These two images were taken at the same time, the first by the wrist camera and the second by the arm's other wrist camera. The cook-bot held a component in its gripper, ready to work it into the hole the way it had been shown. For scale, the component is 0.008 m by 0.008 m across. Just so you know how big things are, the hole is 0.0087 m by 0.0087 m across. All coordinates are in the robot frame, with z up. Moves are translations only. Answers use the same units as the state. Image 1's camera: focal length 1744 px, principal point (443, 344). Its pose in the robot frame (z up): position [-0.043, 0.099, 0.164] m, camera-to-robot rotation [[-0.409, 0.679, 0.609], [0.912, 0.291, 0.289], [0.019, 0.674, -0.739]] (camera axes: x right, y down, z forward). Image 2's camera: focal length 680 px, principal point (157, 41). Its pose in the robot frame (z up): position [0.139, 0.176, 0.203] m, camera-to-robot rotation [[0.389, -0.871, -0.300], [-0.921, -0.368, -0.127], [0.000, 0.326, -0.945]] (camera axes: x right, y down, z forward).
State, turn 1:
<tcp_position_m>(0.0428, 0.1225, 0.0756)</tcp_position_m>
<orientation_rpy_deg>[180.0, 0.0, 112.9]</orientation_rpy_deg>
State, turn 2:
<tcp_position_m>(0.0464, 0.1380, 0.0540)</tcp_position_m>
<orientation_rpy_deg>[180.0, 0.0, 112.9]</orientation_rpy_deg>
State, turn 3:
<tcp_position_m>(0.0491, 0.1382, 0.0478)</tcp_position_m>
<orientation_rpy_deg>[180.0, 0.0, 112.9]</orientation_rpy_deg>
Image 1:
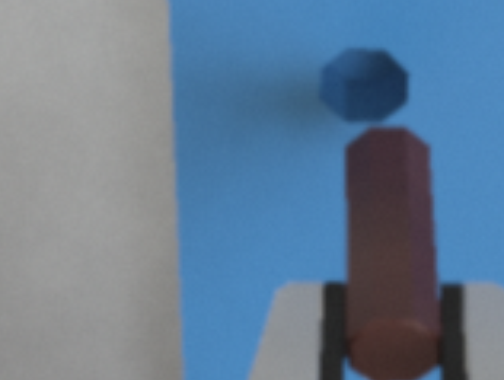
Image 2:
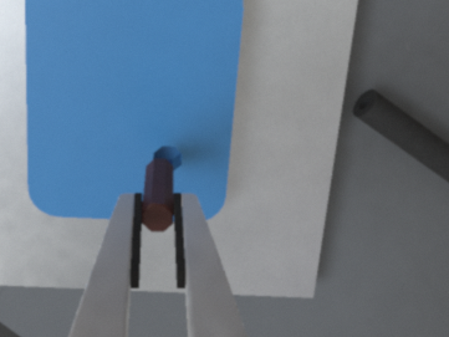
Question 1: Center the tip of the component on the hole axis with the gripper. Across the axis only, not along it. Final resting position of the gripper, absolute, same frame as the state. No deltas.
(0.0486, 0.1355, 0.0478)
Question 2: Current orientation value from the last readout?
[180.0, 0.0, 112.9]
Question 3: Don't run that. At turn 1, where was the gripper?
(0.0428, 0.1225, 0.0756)
